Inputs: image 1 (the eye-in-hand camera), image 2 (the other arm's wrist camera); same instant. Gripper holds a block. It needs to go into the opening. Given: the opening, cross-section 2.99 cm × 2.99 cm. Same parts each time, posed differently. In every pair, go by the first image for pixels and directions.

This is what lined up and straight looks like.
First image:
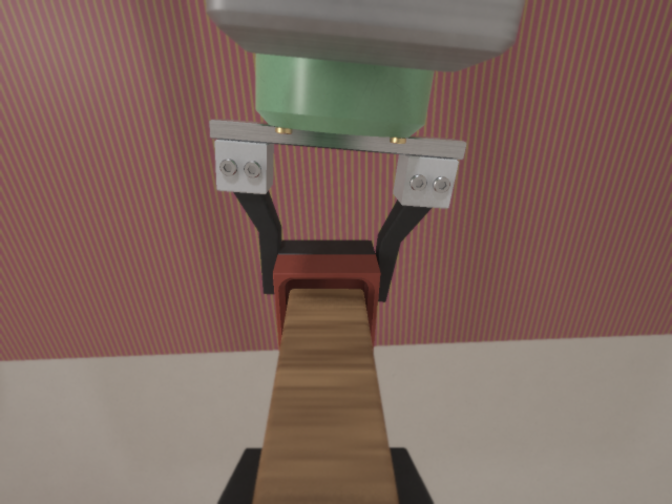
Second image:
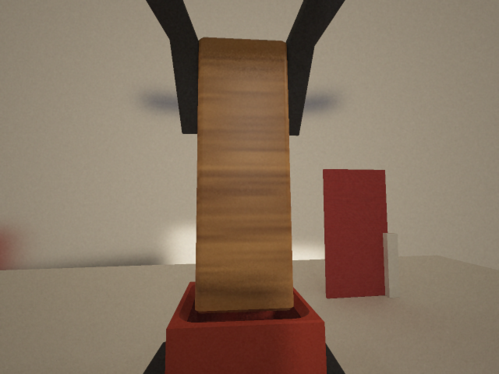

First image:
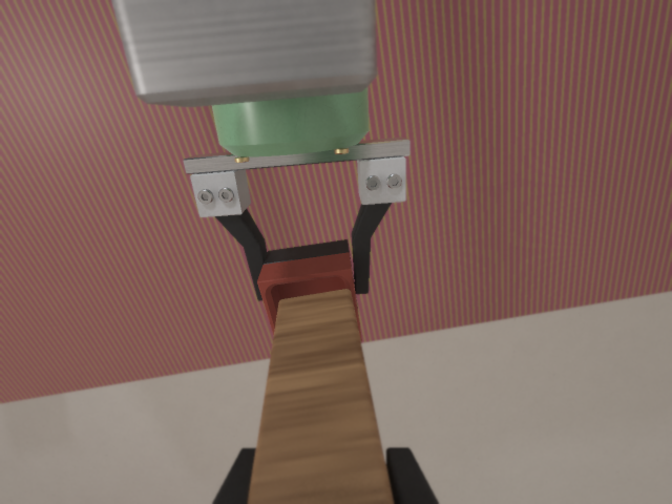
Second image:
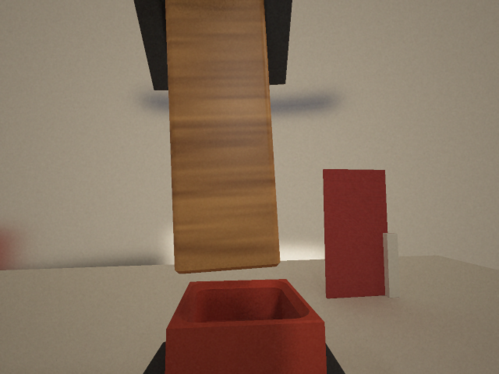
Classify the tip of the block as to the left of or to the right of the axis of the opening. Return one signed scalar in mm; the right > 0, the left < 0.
3

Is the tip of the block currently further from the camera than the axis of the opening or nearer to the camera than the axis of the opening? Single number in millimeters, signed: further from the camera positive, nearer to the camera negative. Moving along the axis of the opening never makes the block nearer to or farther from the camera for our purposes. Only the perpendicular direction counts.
-6

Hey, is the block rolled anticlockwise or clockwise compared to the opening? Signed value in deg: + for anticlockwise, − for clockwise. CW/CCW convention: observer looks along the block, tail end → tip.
0
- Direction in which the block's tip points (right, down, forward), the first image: [-0.05, -0.41, 0.91]

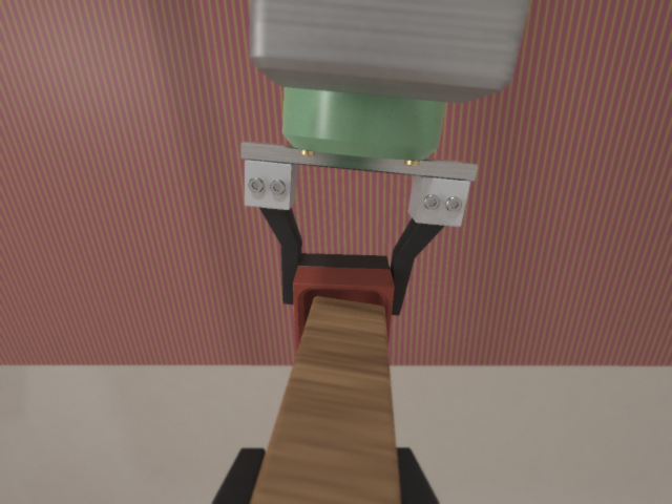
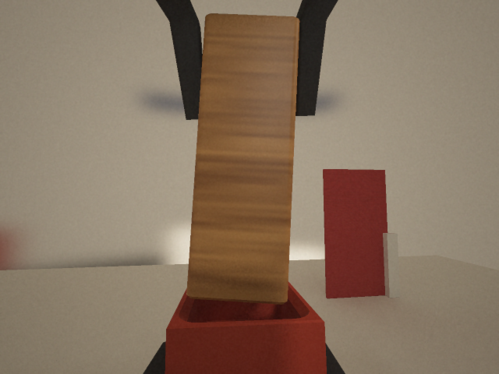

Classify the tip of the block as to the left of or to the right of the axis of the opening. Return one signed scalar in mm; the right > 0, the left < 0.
1

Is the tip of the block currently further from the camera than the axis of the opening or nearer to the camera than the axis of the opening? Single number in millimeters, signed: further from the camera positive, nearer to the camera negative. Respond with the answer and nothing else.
-2

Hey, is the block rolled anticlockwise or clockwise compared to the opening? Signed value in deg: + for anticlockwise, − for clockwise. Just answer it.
-5
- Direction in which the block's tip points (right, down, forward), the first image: [0.11, -0.35, 0.93]
